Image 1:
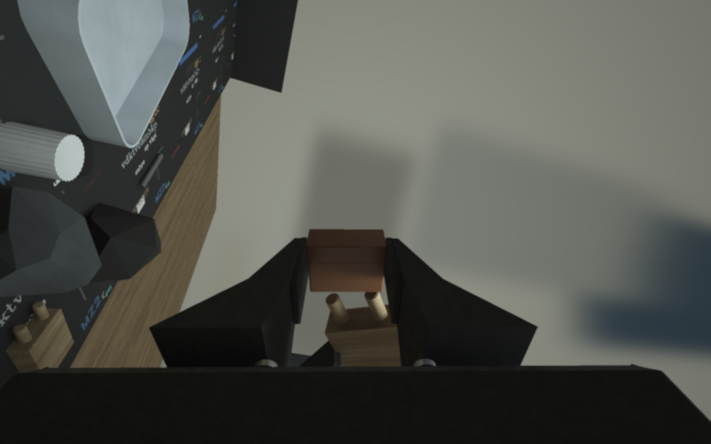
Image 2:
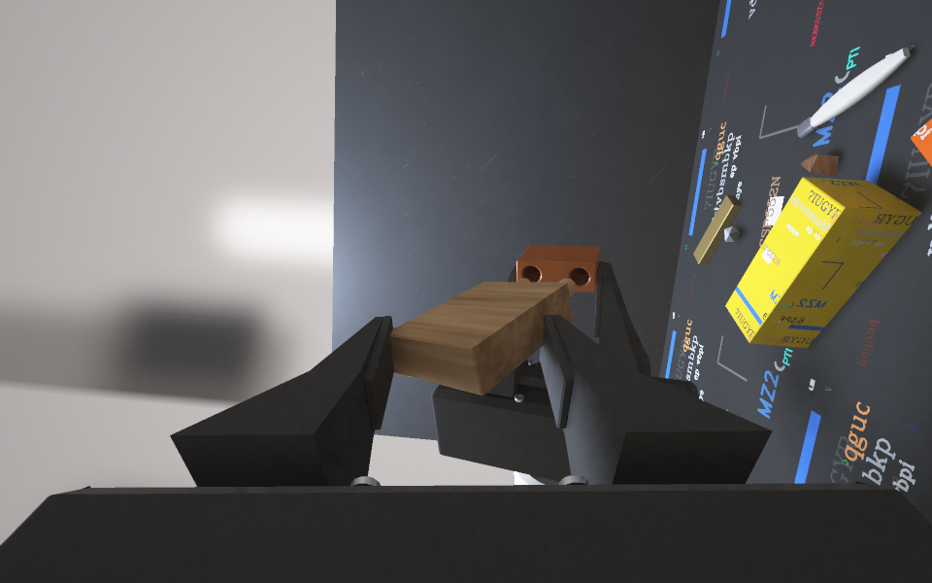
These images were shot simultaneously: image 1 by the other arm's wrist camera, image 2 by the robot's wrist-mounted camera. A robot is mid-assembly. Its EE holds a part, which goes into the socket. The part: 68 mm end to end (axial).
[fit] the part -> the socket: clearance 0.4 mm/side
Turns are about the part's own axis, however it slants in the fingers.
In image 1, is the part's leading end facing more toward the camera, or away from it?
toward

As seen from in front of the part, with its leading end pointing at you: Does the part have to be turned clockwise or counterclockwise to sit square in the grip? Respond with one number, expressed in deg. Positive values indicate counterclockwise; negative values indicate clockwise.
14.4

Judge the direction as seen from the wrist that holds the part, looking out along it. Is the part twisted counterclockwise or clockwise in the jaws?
counterclockwise
